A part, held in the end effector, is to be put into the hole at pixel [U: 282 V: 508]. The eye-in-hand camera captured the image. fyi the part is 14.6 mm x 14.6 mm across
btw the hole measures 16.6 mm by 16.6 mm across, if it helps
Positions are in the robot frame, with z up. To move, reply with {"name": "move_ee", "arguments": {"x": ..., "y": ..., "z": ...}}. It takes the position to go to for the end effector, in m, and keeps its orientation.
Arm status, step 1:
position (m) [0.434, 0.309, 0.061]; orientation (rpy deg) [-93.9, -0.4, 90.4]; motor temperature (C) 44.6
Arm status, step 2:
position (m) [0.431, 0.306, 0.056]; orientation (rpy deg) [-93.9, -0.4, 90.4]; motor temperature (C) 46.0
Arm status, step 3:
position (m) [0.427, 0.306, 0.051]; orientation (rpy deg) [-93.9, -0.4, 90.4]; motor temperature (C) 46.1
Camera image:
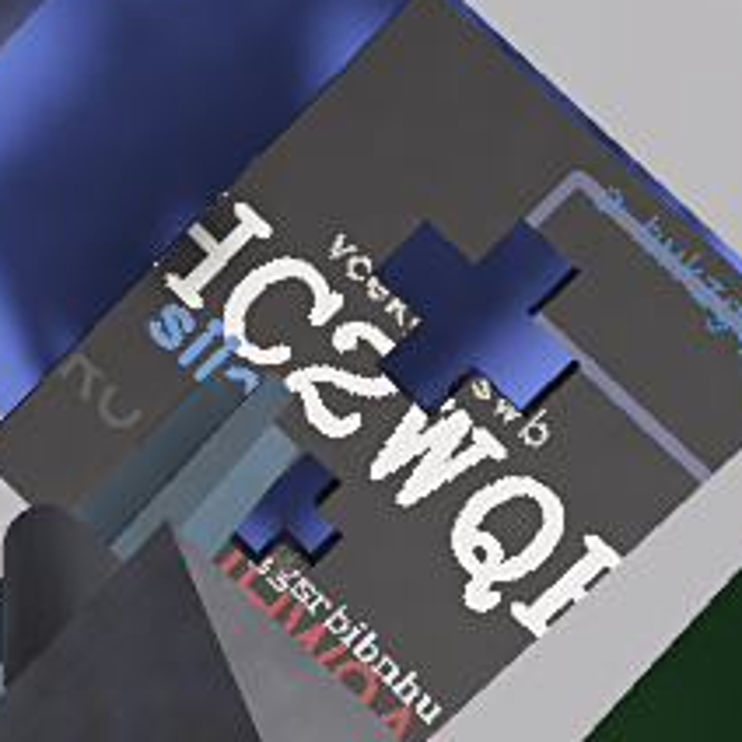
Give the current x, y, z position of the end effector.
[0.427, 0.306, 0.051]
